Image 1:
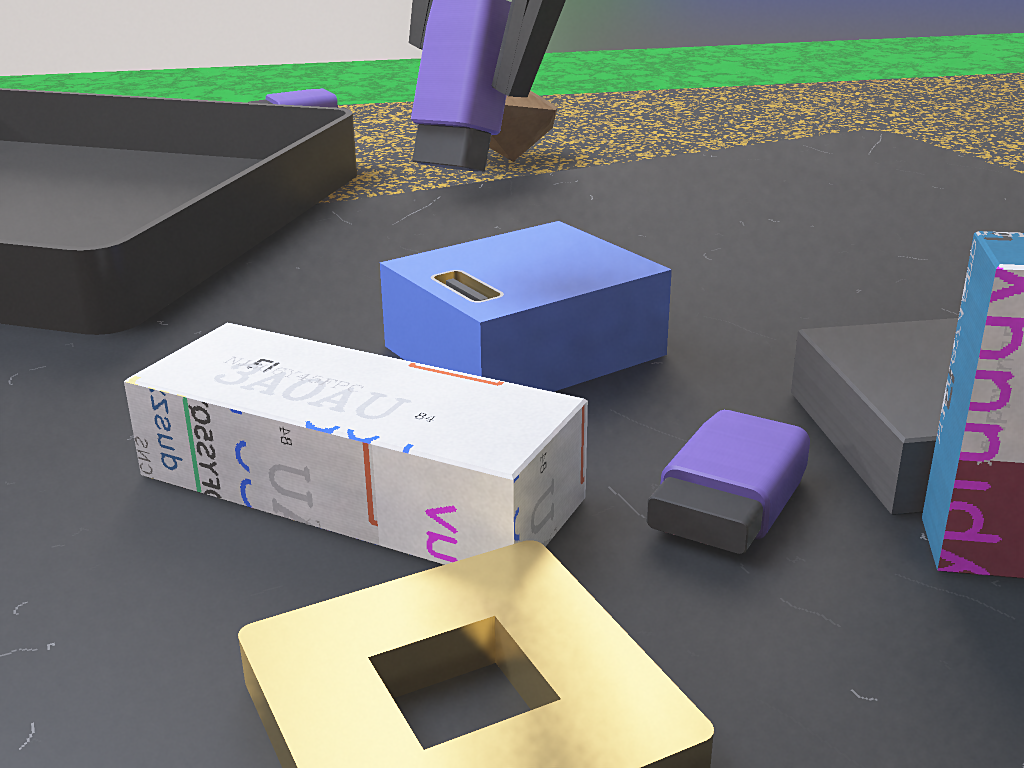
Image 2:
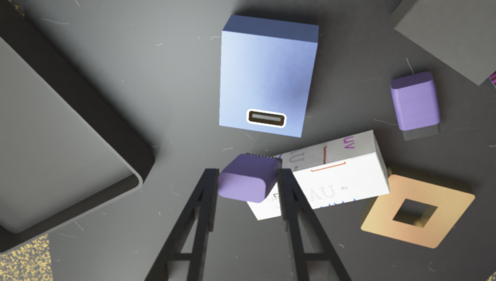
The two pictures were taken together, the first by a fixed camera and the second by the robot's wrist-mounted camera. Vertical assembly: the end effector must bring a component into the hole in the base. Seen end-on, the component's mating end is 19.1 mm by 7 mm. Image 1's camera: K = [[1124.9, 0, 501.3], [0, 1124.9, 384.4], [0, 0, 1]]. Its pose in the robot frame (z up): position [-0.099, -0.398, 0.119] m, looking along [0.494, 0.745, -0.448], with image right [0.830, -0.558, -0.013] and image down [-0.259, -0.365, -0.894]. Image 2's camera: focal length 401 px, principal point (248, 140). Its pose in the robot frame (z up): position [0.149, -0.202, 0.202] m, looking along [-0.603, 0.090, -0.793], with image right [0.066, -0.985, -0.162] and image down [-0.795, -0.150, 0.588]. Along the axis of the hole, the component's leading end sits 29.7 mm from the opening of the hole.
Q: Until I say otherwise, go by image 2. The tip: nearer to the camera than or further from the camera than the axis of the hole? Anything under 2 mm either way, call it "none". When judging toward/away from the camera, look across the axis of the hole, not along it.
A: further

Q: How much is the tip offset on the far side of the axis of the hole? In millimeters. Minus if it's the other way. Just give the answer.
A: 5.3

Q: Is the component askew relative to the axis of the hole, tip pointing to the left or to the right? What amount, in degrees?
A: right, 11°

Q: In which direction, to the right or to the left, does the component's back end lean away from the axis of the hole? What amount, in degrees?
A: left, 11°

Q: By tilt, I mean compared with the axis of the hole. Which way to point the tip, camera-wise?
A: Toward the camera.

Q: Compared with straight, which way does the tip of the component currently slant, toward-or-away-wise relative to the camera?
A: Away from the camera

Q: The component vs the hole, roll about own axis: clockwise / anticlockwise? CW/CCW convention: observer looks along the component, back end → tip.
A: anticlockwise
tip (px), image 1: (447, 166)
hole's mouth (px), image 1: (466, 285)
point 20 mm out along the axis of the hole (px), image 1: (464, 202)
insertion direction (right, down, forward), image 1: [0.01, 0.89, 0.45]
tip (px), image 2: (262, 162)
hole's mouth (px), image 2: (266, 118)
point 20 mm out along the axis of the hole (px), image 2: (261, 140)
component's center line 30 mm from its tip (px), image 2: (244, 183)
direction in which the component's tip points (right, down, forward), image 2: [0.29, -0.25, 0.92]
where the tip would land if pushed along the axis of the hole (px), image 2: (270, 127)
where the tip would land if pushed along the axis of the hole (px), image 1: (452, 294)

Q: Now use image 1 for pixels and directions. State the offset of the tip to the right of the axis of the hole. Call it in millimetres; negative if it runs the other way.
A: -3.4

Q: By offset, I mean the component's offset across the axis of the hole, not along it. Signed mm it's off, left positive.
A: 3.4 mm

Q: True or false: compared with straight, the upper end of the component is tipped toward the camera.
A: False
